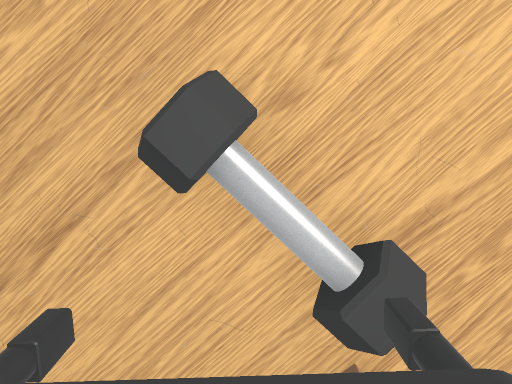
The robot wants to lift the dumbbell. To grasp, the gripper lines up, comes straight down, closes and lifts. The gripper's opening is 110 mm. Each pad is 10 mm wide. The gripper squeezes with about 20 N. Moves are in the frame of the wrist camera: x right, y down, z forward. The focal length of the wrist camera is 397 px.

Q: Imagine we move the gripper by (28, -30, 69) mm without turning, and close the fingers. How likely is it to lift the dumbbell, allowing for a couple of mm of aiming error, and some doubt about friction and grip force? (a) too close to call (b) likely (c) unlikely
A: c
